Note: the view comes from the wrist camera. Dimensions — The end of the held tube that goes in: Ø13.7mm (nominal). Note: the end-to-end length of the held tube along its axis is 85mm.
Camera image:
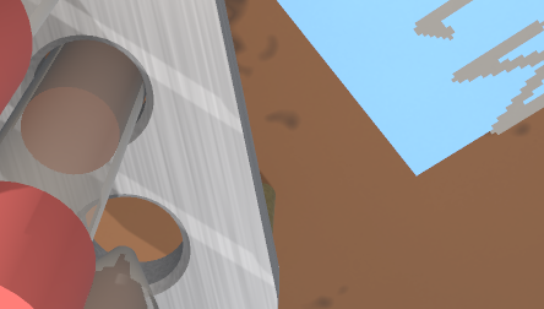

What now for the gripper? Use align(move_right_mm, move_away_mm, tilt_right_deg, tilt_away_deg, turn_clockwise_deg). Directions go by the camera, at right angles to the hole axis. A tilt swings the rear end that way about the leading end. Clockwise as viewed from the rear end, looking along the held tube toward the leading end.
align(0.3, 0.2, 0, 0, 0)
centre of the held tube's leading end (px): (123, 256)
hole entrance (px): (128, 247)
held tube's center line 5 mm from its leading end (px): (116, 280)
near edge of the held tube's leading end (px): (126, 246)
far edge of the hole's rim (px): (115, 289)
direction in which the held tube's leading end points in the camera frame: [0.01, -0.36, 0.93]
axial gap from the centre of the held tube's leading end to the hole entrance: 2.3 mm
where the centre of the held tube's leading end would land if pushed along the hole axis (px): (126, 246)
